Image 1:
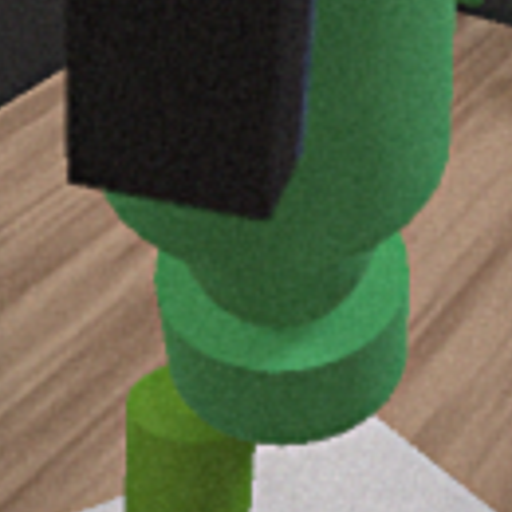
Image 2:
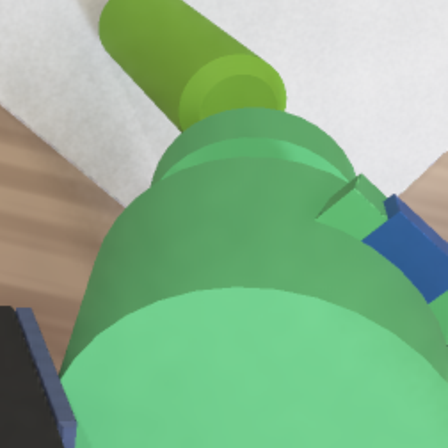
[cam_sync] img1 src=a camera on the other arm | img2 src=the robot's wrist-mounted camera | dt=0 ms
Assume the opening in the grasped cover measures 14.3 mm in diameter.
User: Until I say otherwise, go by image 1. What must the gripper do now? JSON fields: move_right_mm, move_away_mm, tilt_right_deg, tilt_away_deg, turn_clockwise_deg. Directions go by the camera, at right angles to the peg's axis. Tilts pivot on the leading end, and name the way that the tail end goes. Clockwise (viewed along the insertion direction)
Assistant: {"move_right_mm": -9.2, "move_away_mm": 1.6, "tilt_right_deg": 6, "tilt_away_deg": 19, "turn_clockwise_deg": 0}
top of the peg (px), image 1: [193, 387]
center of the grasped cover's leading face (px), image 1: [287, 347]
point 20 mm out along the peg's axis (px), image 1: [202, 220]
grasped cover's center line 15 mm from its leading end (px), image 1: [279, 252]
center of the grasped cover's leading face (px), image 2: [252, 202]
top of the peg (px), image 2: [238, 111]
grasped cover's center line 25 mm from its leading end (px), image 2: [251, 283]
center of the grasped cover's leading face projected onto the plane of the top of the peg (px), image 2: [232, 181]
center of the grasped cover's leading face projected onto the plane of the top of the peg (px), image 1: [282, 402]
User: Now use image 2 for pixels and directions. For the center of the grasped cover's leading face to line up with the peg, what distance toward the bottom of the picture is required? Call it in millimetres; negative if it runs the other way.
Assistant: -9.3
